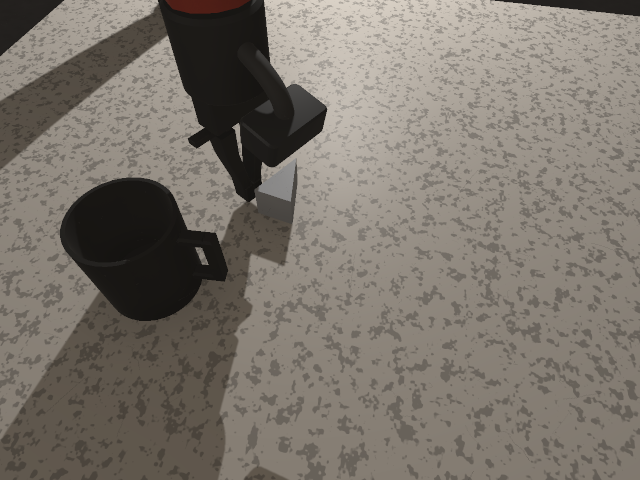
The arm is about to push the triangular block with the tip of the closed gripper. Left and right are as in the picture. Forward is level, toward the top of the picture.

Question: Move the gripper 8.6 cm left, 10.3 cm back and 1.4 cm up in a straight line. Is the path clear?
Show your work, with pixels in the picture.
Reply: Path of the gripper's tip: [249, 192] to [137, 270]
Height above the table: 1.2 cm to 2.6 cm
After 6.0 cm, a finger hits the mug at [163, 185].
Answer: No.
